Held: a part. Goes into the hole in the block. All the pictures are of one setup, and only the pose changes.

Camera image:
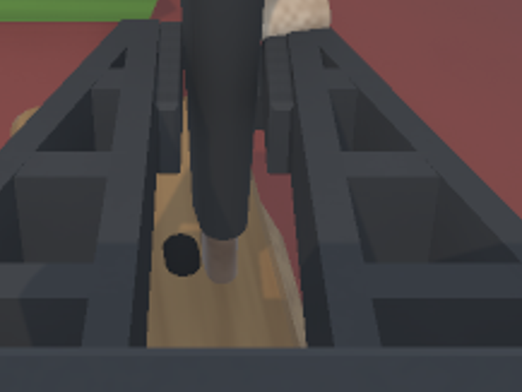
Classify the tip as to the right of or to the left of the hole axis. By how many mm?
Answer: right, 4.7 mm

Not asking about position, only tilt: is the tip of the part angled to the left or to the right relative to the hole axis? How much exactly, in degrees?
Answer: right, 2°

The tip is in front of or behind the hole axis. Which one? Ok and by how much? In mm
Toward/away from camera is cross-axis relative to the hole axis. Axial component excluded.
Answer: in front, 3.7 mm

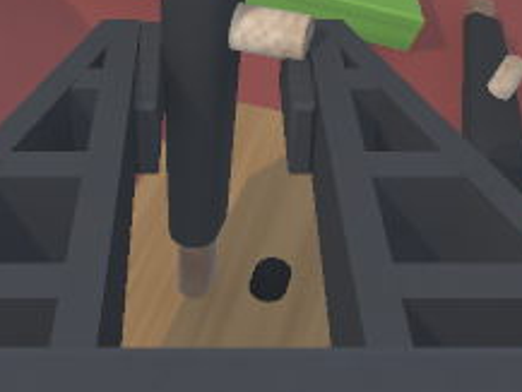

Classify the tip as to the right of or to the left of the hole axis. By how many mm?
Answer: left, 8.7 mm

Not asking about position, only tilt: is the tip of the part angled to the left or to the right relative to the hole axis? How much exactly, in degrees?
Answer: left, 1°

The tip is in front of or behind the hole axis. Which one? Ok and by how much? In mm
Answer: in front, 1.8 mm

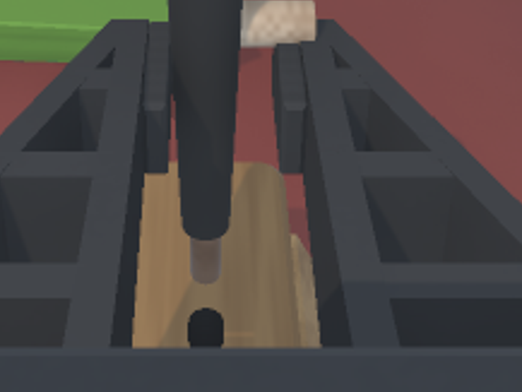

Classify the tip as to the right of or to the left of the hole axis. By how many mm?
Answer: 0.0 mm

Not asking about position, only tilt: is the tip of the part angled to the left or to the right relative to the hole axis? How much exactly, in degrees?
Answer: 0°

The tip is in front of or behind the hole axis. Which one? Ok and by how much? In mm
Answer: 0.0 mm

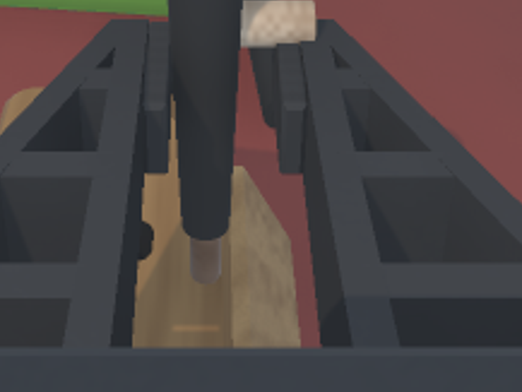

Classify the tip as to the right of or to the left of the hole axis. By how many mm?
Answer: right, 8.6 mm

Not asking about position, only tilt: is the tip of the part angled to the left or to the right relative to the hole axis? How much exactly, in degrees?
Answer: 0°

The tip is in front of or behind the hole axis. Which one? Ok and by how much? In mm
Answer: in front, 5.2 mm

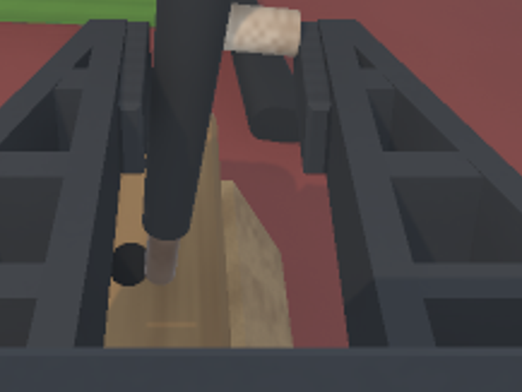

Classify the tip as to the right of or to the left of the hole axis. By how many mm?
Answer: right, 3.7 mm

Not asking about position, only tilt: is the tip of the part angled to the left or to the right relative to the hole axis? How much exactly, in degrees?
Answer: left, 6°

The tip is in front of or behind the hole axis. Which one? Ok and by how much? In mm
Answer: in front, 2.4 mm

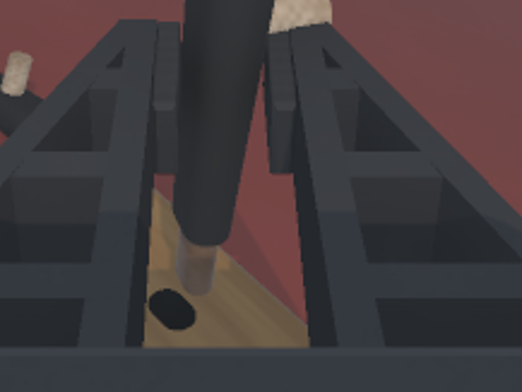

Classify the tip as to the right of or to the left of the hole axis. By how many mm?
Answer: right, 2.5 mm

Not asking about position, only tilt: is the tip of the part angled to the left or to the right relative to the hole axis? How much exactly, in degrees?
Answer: left, 4°

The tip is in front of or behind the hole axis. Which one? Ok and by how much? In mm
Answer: in front, 1.7 mm

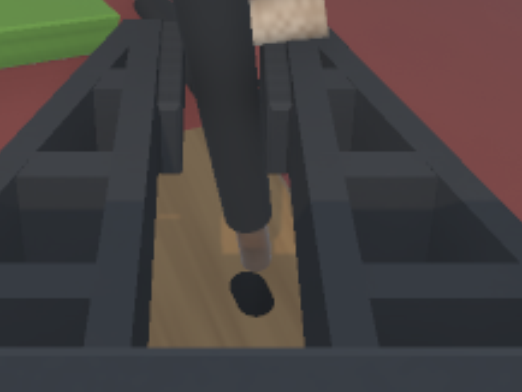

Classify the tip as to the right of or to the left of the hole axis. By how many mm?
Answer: right, 0.4 mm

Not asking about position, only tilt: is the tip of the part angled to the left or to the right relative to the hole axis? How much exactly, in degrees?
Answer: right, 8°

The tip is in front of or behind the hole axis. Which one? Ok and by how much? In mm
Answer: behind, 3.8 mm

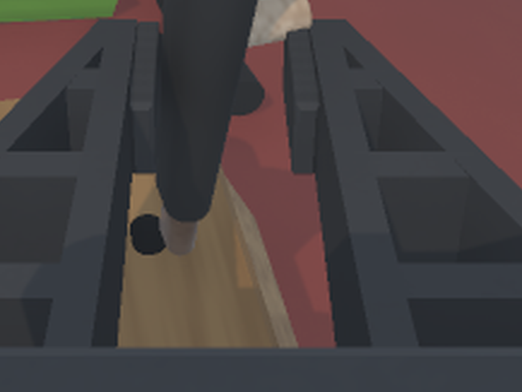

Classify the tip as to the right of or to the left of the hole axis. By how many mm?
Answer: right, 3.6 mm

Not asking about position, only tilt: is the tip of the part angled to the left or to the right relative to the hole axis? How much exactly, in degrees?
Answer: left, 5°

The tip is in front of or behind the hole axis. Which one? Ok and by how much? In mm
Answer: in front, 1.1 mm
